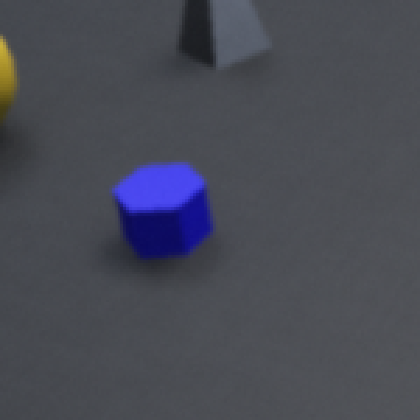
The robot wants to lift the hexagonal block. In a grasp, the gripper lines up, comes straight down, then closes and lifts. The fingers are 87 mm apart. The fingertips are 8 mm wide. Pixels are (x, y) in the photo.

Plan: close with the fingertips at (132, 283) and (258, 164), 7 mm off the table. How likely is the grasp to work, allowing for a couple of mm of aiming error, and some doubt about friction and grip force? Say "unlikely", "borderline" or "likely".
borderline
